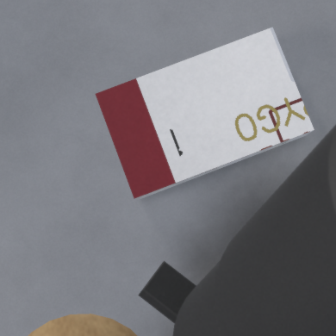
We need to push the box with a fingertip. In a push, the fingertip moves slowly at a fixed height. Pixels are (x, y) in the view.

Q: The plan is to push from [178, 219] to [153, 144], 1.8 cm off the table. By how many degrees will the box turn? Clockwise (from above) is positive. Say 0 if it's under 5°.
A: 30
